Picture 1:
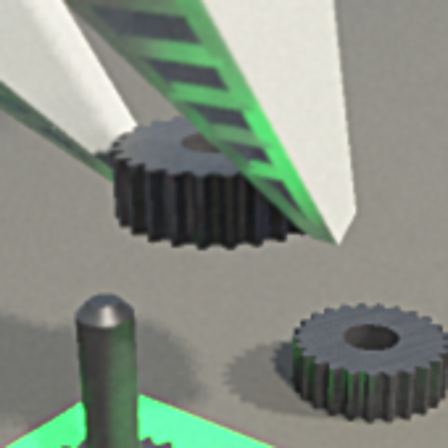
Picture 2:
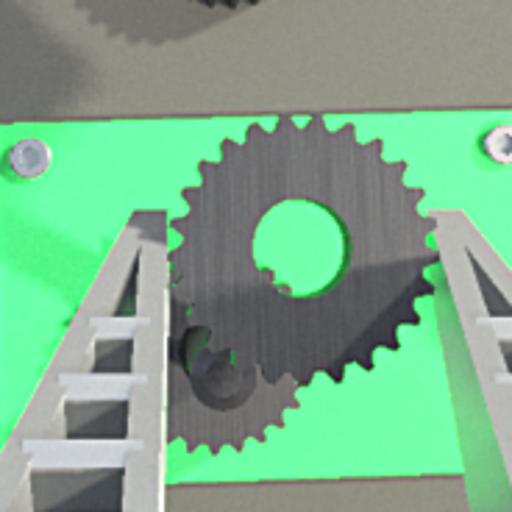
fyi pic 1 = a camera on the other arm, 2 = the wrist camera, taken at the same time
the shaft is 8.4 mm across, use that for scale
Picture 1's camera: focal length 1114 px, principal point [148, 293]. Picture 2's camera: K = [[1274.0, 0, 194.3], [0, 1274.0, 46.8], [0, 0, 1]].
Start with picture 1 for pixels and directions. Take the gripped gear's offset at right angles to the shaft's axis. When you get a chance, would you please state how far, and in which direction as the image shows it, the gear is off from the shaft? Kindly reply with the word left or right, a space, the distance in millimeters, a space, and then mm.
right 16.9 mm
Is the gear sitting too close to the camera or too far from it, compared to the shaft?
Too far
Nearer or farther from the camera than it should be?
farther
